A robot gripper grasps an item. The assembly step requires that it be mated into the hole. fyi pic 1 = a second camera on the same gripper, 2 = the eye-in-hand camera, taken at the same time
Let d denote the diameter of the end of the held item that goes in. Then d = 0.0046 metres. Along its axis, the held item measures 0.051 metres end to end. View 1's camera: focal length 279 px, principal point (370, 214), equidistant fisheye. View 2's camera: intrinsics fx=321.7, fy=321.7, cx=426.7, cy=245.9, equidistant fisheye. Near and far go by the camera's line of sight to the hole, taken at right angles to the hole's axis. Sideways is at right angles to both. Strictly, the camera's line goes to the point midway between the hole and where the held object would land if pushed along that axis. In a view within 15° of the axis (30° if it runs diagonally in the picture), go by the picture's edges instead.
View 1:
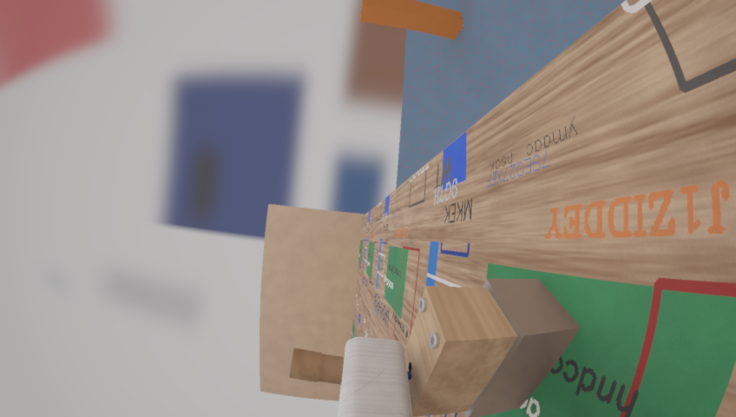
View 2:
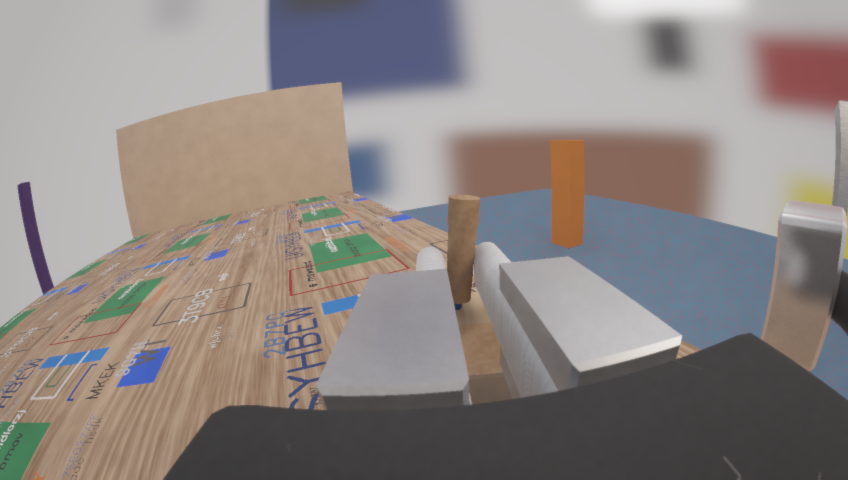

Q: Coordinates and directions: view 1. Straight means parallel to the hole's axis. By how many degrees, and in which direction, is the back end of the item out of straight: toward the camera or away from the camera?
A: 6°, toward the camera
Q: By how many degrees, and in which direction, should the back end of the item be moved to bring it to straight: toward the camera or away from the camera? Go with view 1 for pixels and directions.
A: 6°, away from the camera
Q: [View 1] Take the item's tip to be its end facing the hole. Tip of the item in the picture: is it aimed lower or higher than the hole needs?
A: lower
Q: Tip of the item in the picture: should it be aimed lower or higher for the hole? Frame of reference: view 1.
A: higher
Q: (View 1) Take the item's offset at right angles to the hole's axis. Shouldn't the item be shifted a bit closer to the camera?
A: No
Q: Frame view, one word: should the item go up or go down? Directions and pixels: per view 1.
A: up
